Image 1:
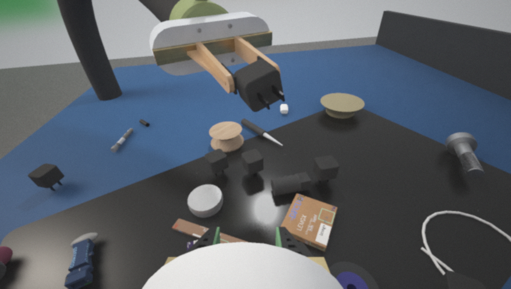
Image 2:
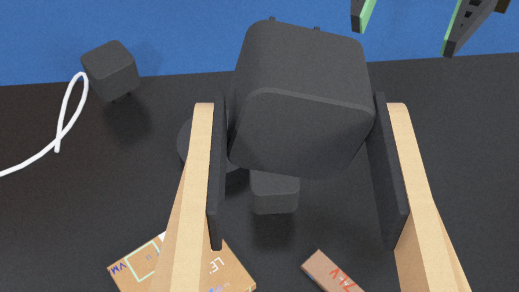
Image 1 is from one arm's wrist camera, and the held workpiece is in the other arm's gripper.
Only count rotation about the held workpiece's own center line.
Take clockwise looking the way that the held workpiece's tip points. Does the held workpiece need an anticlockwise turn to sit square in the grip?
Yes
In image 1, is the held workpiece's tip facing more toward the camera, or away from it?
Toward
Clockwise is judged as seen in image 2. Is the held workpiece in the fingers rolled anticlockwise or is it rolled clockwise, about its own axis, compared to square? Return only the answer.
Clockwise
